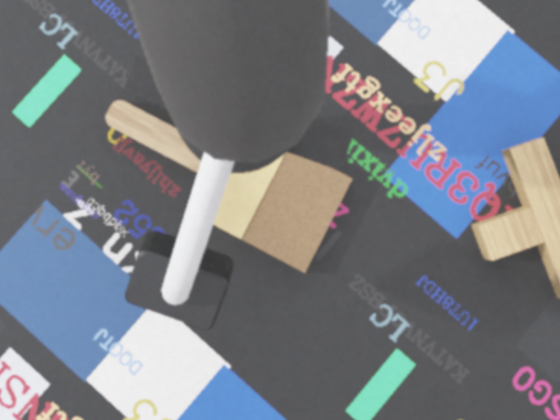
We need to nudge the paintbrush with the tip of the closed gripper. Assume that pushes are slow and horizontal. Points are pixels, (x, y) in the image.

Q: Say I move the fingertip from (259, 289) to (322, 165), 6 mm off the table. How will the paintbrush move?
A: It slides, and turns counterclockwise by about 40° (seen from above).
